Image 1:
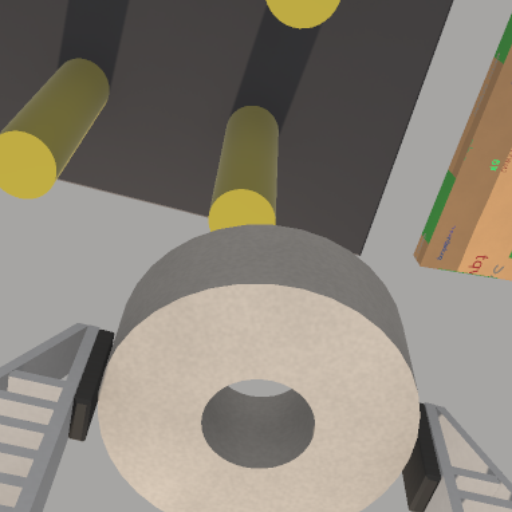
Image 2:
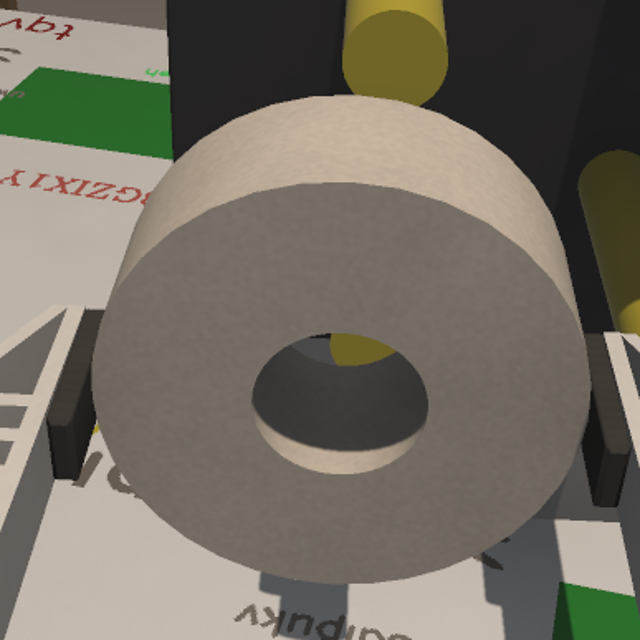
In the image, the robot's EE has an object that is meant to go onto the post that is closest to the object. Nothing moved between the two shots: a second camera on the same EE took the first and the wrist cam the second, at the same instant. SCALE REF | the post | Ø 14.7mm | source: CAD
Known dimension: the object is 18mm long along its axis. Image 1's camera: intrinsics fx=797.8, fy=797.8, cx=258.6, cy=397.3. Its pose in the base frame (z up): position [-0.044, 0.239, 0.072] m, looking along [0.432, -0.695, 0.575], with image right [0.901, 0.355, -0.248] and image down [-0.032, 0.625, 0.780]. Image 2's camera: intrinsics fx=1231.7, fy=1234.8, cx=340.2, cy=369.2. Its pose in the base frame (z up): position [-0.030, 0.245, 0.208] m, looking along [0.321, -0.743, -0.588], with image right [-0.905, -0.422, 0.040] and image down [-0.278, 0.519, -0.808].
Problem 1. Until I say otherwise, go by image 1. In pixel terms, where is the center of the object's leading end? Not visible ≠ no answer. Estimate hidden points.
[261, 356]
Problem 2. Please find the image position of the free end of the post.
[241, 221]
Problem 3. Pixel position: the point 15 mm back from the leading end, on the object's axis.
[258, 414]
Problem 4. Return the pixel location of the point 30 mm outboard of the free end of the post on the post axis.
[234, 287]
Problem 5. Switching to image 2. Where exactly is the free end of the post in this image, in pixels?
[394, 62]
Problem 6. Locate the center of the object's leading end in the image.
[345, 301]
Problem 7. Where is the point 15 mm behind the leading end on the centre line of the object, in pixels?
[340, 388]
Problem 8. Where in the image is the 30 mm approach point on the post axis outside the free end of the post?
[396, 160]
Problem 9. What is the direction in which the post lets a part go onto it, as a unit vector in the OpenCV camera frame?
[0.03, -0.59, 0.81]
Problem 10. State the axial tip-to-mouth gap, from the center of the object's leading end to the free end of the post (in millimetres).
56.4 mm
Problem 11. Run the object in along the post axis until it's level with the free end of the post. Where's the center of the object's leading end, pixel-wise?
[356, 82]
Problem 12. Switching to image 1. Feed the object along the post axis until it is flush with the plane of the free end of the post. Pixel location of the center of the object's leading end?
[268, 213]
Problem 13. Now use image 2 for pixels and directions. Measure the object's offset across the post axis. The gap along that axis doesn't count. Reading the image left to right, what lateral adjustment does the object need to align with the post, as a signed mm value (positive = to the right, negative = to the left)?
+5.2 mm
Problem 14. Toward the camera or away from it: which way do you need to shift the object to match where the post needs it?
Toward
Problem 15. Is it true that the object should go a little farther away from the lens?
No
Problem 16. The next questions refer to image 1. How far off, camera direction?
2.3 mm too close to the camera.
